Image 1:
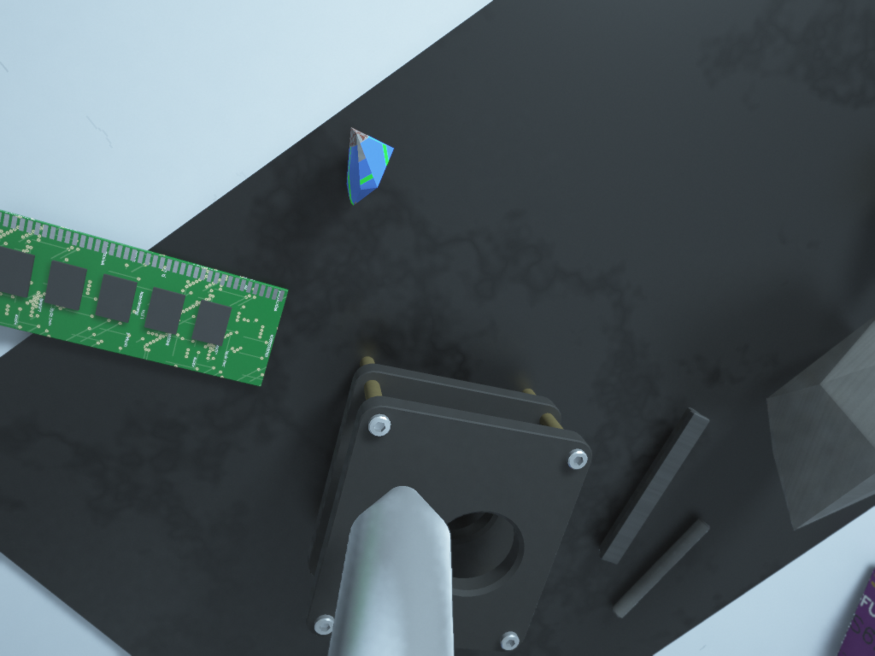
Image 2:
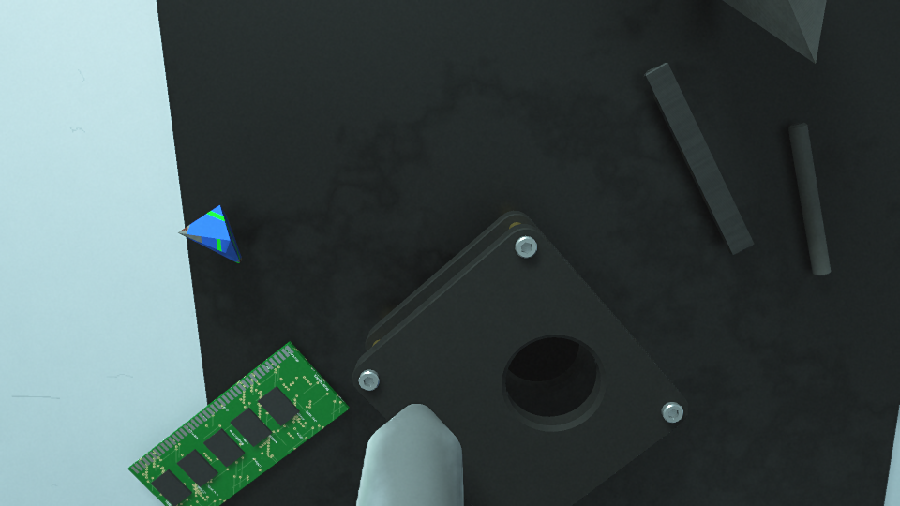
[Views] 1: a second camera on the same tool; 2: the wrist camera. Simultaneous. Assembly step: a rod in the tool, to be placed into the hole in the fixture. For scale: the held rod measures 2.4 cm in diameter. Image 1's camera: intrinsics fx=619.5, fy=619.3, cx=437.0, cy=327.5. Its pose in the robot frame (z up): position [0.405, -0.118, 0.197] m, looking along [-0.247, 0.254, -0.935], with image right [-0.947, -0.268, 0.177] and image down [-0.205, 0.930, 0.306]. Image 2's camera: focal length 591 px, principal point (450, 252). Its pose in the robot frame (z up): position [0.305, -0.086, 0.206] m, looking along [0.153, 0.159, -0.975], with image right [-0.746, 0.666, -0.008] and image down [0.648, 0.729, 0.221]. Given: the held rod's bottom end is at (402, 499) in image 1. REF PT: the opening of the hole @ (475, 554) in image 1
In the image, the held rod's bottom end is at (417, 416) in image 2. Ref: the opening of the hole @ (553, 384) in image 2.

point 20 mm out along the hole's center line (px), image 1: (492, 602)
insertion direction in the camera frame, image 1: [-0.18, -0.31, 0.94]
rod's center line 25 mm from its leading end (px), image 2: (411, 489)
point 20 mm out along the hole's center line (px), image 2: (566, 418)
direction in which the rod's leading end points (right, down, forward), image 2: [0.00, -0.42, 0.91]
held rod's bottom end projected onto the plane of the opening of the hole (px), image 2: (420, 392)
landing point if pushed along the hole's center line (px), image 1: (396, 470)

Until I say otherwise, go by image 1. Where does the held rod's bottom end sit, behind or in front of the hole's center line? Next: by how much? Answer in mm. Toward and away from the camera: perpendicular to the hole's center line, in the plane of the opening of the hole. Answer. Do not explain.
in front, 36.2 mm

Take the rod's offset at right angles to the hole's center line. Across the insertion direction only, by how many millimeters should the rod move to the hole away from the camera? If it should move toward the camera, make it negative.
+36.2 mm

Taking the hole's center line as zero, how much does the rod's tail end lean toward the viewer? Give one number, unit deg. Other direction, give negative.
-4

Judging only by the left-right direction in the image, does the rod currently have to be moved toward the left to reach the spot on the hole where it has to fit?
No

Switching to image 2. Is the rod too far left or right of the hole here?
left

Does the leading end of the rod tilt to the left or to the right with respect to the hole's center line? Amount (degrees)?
right, 1 degree
